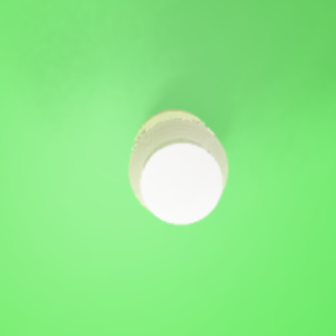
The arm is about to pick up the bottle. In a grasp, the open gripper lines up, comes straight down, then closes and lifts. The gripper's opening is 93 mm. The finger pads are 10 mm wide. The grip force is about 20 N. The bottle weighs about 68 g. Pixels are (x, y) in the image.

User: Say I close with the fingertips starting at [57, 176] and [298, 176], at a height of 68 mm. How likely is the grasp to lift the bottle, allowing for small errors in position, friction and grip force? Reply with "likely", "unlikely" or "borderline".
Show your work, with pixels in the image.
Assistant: Way in: clear.
The fingers overlap it by 25 mm from their tips.
Width at the pads: 35 mm
Once gripped, the pads press on it about 25° from head-on.
Weight: about 68 g
Center of mass: [176, 162], 2 mm horizontally from the middle of where it's gripped
The pads can hold that.
Answer: likely
